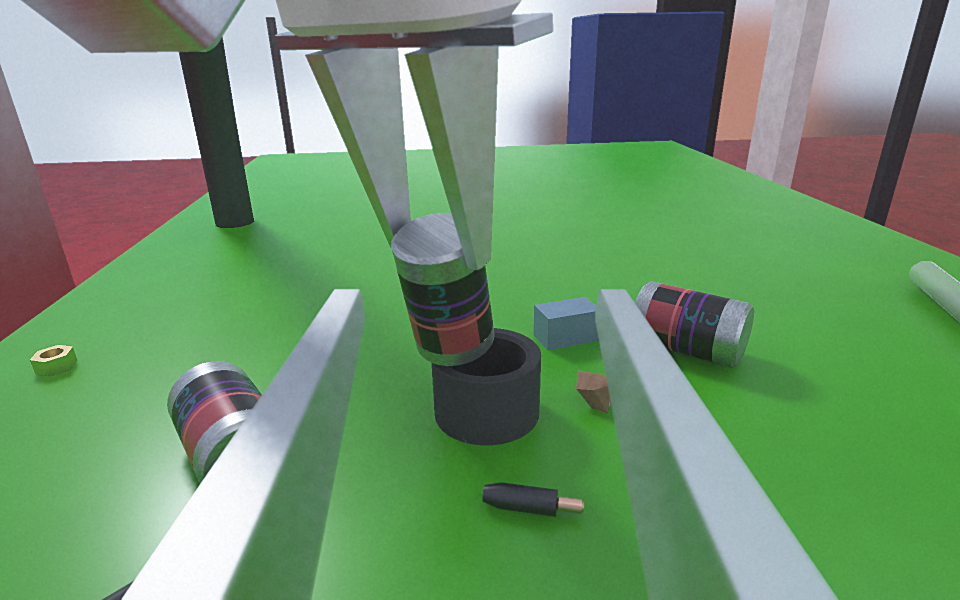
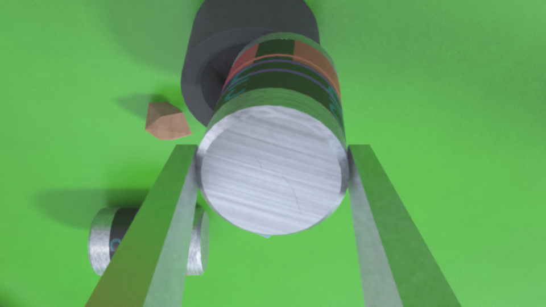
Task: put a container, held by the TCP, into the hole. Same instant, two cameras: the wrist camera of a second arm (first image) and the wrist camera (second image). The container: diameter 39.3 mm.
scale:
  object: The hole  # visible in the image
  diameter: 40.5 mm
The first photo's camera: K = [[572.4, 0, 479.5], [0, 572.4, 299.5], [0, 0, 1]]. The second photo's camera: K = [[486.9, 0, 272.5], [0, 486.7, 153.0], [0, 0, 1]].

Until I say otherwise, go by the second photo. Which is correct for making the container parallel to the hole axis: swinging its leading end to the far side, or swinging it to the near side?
near side
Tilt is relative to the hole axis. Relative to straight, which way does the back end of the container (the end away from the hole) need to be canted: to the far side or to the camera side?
Far side
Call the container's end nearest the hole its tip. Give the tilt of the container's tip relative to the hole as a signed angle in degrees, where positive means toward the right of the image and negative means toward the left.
+4°
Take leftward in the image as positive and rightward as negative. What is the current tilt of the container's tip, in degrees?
-4°
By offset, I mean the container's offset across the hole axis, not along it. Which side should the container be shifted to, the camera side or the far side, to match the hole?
The far side, 9 mm.
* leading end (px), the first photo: (455, 340)
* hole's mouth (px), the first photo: (486, 352)
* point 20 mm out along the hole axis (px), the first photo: (485, 317)
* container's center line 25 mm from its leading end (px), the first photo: (448, 301)
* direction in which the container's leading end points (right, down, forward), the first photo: [0.12, 0.77, 0.62]
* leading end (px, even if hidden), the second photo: (284, 84)
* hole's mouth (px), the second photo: (252, 91)
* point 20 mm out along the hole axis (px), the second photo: (250, 126)
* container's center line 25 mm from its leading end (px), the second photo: (279, 114)
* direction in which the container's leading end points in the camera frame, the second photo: [0.07, -0.51, 0.86]
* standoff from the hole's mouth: 7 mm
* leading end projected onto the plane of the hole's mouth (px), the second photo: (283, 71)
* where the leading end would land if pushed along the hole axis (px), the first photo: (456, 353)
